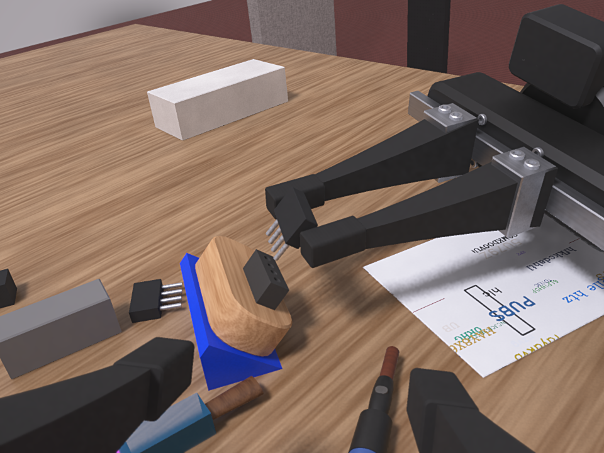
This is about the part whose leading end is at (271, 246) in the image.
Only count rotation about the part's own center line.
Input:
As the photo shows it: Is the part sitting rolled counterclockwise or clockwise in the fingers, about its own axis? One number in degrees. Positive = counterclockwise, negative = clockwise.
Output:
-9.2
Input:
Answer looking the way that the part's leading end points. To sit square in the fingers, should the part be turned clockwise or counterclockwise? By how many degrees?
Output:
counterclockwise, 9.2 degrees
